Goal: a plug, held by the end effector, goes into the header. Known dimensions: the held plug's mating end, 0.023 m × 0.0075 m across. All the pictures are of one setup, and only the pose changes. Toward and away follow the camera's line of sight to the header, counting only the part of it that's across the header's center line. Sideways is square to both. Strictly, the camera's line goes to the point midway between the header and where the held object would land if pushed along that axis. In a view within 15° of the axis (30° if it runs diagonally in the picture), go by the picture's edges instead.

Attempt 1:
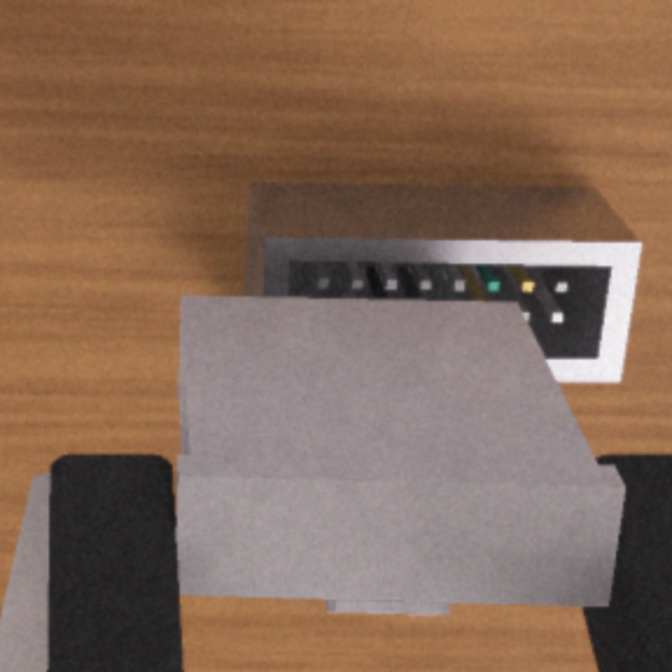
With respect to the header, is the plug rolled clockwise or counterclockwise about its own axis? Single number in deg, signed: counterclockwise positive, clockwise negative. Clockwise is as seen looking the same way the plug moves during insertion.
+1.0
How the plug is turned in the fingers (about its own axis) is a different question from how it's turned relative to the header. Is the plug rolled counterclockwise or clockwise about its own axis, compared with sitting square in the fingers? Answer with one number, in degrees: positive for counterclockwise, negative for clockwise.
0.0
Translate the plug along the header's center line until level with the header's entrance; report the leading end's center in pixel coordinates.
(334, 313)
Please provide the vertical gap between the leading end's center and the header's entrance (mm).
4.3 mm

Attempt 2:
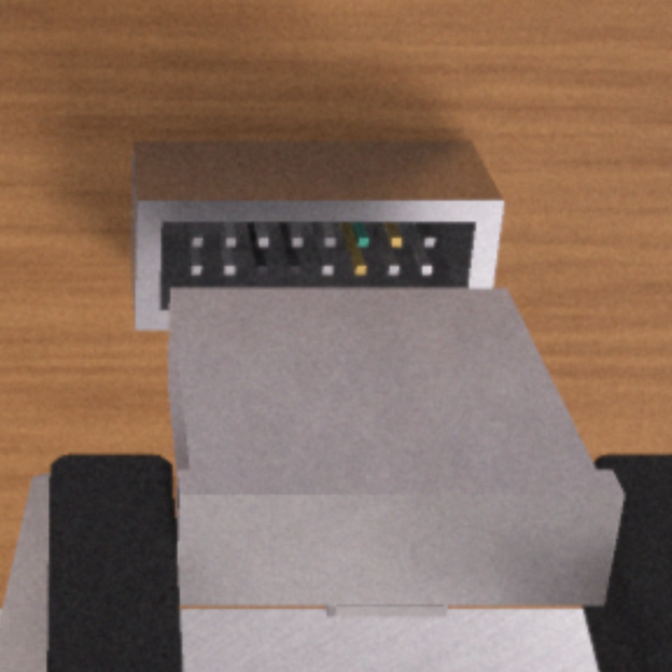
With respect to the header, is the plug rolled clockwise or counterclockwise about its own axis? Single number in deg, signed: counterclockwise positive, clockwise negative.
0.0
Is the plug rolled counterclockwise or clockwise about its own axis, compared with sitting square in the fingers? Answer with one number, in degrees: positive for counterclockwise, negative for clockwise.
0.0
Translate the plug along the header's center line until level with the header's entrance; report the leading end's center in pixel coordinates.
(315, 266)
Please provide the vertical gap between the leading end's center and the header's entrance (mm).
8.3 mm

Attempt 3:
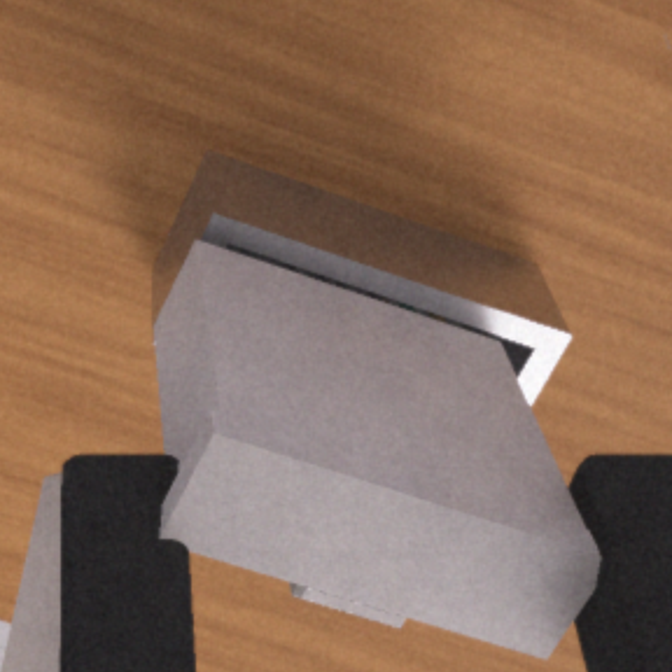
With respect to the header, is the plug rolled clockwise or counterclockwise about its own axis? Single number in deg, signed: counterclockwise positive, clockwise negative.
-1.0
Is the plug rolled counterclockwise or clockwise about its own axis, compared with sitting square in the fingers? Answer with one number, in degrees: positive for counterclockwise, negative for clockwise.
-21.0
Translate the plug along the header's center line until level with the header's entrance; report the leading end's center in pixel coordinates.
(325, 326)
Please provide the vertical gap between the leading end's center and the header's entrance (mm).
0.6 mm

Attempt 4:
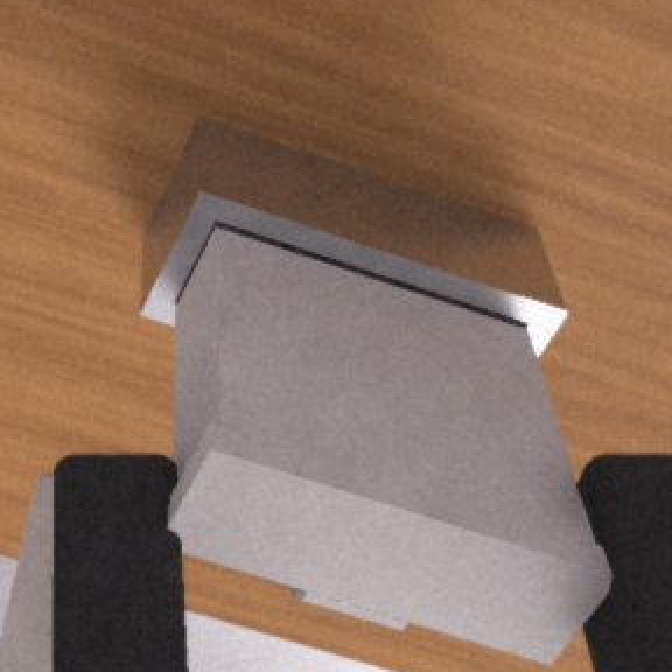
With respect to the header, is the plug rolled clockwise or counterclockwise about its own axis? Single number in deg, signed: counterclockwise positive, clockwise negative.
0.0
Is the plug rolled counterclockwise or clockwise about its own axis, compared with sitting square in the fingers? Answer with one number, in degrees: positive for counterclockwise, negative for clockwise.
-19.3
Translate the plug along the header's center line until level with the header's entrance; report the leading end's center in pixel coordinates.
(350, 314)
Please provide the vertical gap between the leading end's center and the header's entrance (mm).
0.2 mm

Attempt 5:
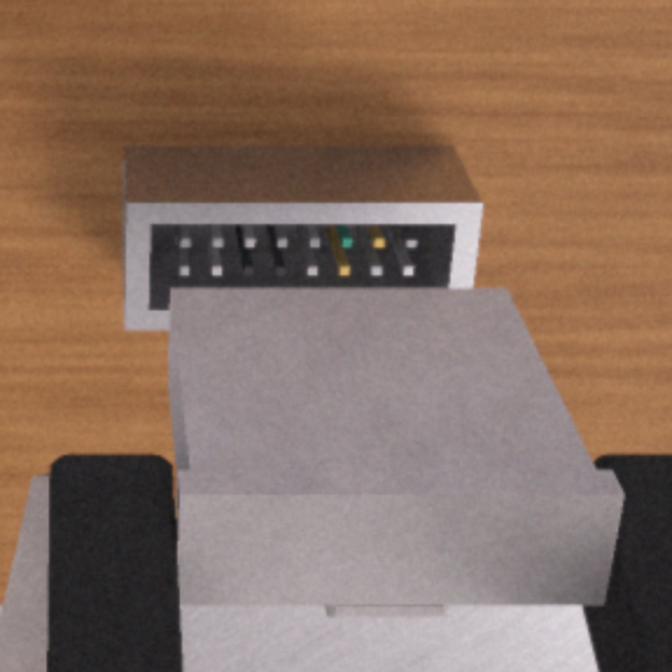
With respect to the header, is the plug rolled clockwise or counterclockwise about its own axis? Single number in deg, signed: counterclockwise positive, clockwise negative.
0.0
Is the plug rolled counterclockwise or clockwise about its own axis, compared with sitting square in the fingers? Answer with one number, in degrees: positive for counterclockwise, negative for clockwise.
0.0
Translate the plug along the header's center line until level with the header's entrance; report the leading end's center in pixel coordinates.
(310, 249)
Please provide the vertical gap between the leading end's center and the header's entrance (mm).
10.9 mm

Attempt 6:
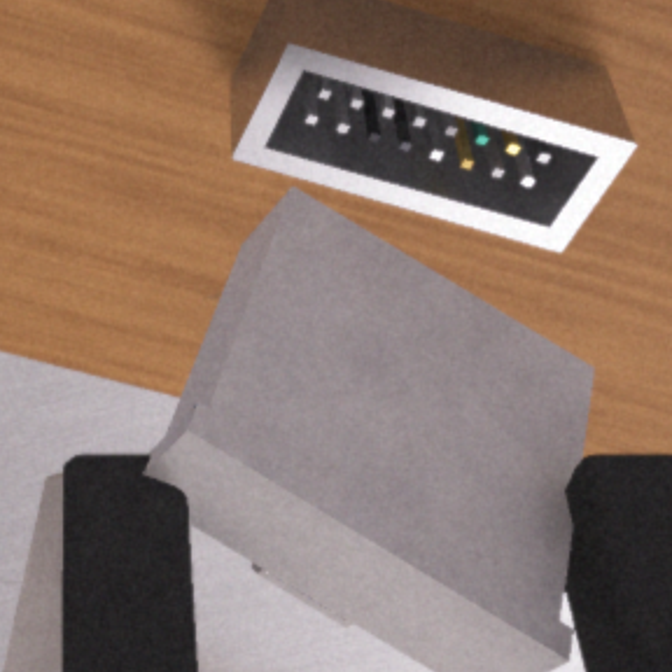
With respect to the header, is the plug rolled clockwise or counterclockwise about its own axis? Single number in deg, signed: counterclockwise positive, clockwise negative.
-7.1
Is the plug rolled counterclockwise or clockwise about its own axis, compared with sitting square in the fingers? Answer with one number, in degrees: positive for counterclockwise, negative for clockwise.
-23.3
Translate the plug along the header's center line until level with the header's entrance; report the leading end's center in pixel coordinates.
(392, 174)
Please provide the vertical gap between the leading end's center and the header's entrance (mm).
13.0 mm

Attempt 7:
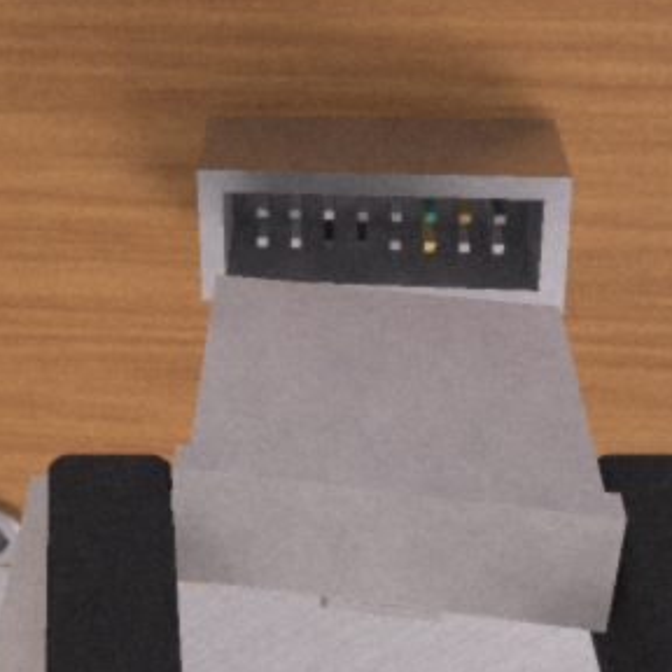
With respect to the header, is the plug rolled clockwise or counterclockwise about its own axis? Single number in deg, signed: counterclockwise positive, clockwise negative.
-3.9
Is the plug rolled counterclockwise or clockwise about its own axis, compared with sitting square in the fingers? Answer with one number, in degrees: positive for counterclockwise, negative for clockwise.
0.0
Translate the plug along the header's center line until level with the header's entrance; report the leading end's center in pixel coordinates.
(378, 264)
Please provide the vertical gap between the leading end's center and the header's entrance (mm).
9.2 mm

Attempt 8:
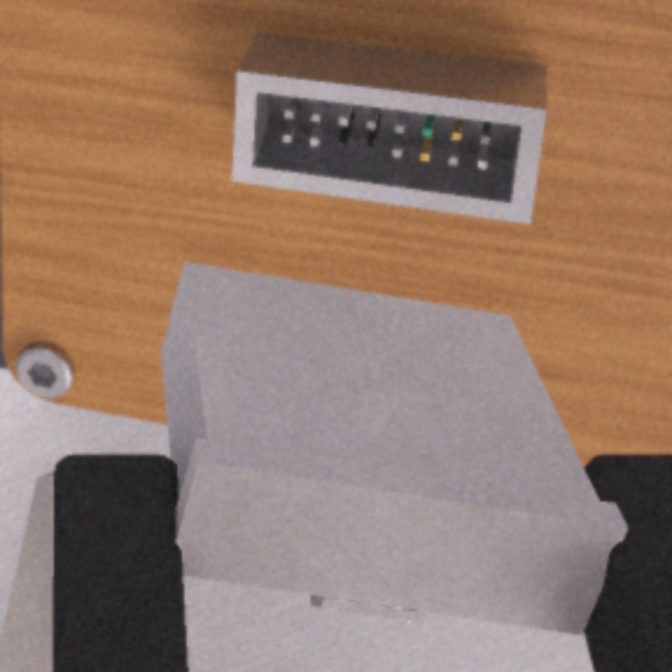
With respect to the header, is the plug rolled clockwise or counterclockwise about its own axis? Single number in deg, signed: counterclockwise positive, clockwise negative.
-10.9
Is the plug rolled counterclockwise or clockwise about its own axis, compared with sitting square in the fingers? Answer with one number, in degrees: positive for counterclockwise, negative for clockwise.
-10.9
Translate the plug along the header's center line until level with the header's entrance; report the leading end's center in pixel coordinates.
(382, 126)
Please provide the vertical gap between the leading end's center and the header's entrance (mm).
32.6 mm
